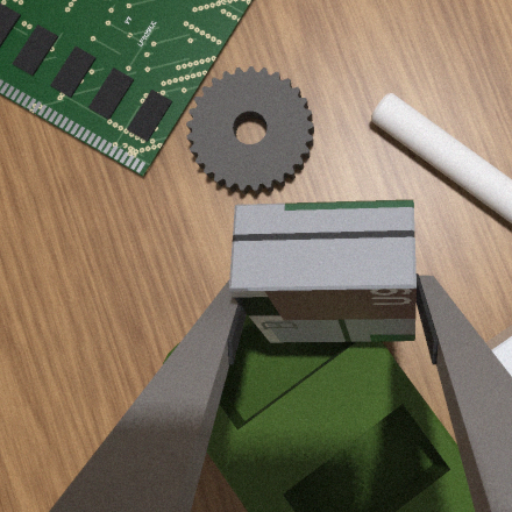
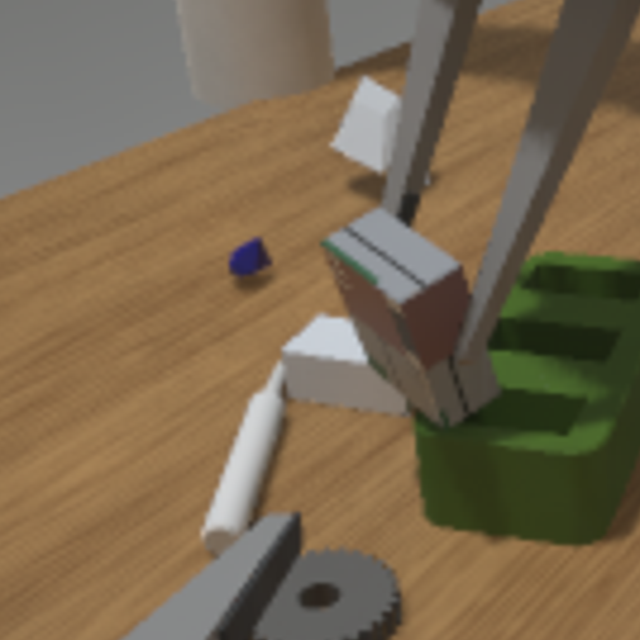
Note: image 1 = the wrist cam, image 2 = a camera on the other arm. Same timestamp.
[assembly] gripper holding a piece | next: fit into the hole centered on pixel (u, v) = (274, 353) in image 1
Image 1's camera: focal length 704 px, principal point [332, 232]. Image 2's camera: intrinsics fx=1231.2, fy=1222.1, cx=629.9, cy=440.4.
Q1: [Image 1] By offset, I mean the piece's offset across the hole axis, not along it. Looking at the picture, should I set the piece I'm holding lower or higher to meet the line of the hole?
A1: lower
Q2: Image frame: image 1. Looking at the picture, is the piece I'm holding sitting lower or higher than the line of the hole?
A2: higher
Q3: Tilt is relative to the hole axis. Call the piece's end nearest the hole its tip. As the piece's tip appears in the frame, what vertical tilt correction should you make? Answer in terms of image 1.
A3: Tip tilted up
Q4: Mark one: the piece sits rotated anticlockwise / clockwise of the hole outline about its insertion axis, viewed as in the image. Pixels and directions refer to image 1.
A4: clockwise
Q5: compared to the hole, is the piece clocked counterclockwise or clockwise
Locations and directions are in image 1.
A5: clockwise
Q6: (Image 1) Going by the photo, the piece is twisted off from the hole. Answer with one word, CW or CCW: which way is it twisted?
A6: CW
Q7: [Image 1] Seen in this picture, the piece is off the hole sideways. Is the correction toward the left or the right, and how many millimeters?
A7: Toward the left, 17.4 mm
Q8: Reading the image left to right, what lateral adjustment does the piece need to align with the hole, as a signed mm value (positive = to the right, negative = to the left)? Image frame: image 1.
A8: -17.4 mm
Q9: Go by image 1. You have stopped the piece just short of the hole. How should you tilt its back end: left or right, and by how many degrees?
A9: Right, 6°
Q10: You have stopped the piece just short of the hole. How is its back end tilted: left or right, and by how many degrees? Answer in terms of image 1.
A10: Left, 6°
